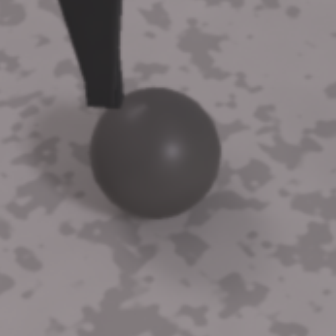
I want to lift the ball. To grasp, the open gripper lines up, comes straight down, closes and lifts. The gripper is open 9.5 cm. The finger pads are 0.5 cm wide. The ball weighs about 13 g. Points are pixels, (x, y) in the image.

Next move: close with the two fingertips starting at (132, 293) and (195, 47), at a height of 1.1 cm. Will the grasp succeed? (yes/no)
yes
